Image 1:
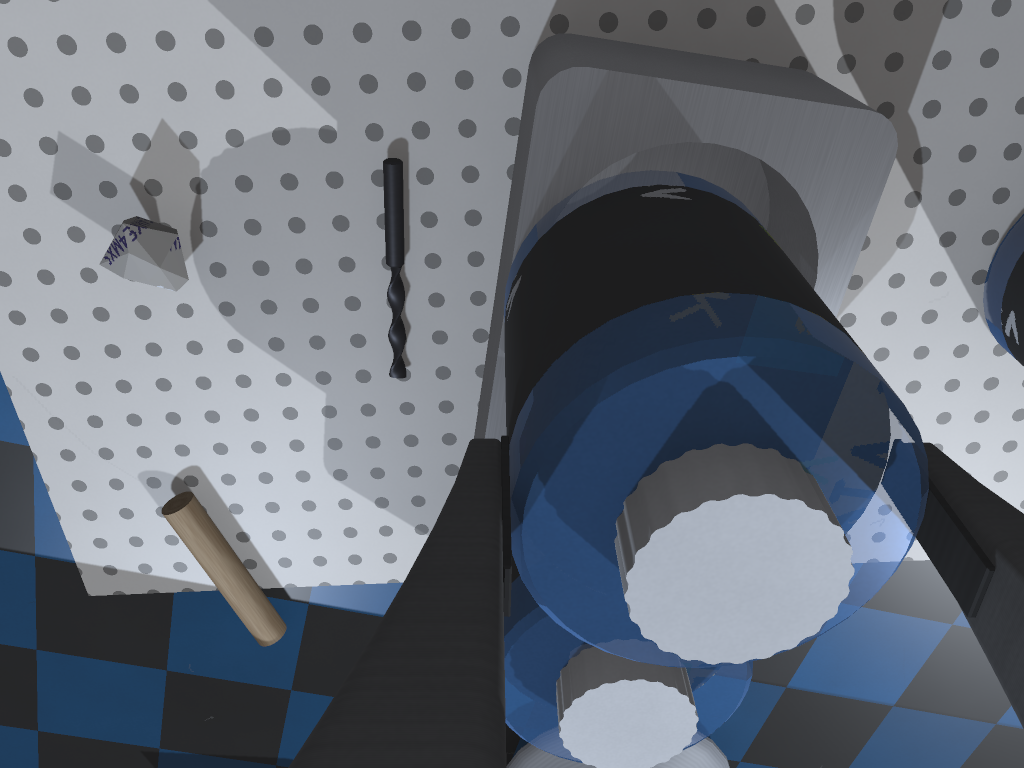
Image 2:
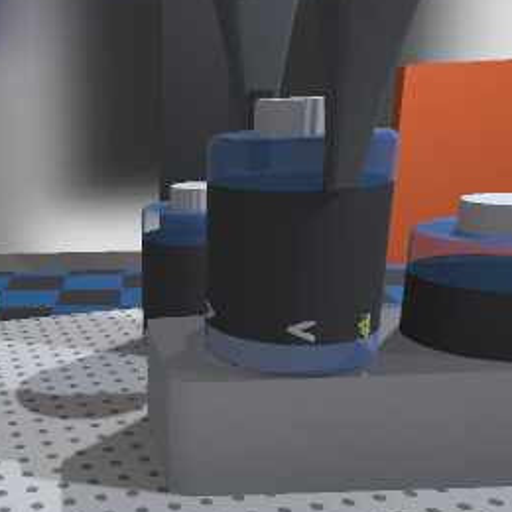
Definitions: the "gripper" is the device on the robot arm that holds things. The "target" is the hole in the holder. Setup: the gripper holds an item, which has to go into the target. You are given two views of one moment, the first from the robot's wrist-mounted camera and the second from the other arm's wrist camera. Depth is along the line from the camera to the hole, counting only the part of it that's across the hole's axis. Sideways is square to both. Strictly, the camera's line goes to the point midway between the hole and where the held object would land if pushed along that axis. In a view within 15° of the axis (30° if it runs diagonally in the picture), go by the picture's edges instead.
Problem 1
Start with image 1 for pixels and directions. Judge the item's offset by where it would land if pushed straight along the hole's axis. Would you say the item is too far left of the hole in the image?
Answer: Yes
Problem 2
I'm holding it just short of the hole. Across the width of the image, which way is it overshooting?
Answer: To the left.
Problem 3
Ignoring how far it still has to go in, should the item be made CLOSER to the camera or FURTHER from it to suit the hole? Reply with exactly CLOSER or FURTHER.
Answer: CLOSER
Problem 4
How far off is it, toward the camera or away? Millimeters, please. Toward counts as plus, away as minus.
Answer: -1 mm
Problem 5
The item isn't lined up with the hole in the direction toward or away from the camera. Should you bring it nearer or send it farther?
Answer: Nearer
